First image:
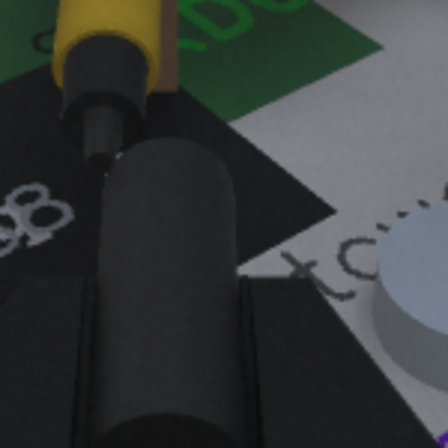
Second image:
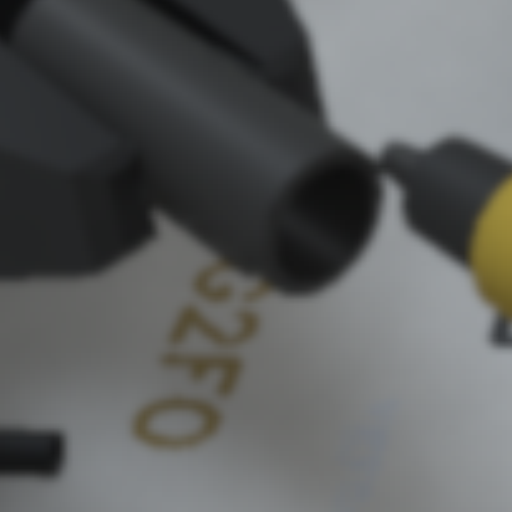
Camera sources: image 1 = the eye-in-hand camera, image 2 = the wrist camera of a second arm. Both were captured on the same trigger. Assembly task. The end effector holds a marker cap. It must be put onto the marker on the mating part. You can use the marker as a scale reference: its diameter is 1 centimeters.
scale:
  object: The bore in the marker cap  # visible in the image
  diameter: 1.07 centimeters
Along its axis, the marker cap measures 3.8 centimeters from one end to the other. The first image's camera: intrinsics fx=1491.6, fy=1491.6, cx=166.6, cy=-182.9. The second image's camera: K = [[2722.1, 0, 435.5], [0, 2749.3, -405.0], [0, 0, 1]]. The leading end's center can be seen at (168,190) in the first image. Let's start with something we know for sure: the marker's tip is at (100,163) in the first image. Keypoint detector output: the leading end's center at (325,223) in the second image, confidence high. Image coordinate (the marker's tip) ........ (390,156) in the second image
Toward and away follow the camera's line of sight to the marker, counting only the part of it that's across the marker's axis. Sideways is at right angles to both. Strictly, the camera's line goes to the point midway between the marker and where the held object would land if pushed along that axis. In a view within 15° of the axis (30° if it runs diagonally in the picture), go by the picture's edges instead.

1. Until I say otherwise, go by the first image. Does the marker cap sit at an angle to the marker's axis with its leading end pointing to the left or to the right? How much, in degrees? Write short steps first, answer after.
Leading end at (168,190)
30 mm back along its center line: (166,402)
If it were straight, that would be at (168,416)
The difference has a component of 2.5 px to the left
At about 11.39 px/mm, that's 2.5 / 11.39 = 0.2 mm
Its tail end leans asin(0.2 / 30) = 0° that way
=> 0°
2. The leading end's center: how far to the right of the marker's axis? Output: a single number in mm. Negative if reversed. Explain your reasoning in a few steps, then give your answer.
Leading end at (168,190), marker at (100,163)
Gap along the axis ≈ 0.7 mm
Pushed straight on, it lands at (168,186)
Its miss has a component of 69.0 px to the right
Scale that way ≈ 9.43 px/mm
Offset = 69.0 / 9.43 = 7.3 mm
=> +7.3
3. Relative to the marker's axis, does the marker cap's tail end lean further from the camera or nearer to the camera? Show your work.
If it were straight, the marker cap would be seen about 40° from end-on
It's seen about 37° from end-on
Its tail end leans 40 - 37 = 3° nearer to the camera, so its leading end points further from the camera
=> nearer
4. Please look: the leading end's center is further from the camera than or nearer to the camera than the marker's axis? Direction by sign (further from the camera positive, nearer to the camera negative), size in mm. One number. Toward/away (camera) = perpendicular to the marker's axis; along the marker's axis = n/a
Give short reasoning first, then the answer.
The first image: leading end at (168,190), marker at (100,163)
The second image: leading end at (325,223), marker at (390,156)
Let g be the gap along the axis, d the offset away from the first image's camera, and s the offset to the right in the first image
s ≈ 7.3 mm
In the first image it looks 2.4 mm out along the axis: 0.63 g + 0.77 d - 0.03 s = 2.4
In the second image it looks 2.1 mm out along the axis: 0.75 g - 0.52 d + 0.41 s = 2.1
Solving: g = 0.7 mm, d = 2.8 mm
=> +2.8
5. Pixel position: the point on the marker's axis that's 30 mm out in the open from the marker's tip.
(86,385)
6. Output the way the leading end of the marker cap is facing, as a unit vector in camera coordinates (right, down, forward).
[0.01, -0.39, 0.92]
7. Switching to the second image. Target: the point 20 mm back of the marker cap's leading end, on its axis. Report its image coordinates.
(183,124)
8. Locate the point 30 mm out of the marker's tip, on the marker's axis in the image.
(181,35)
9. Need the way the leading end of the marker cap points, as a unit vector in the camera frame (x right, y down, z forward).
[0.66, 0.28, -0.70]
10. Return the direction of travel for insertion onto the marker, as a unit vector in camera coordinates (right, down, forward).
[0.66, 0.23, -0.72]
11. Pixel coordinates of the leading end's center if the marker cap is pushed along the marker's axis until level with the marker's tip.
(330,226)
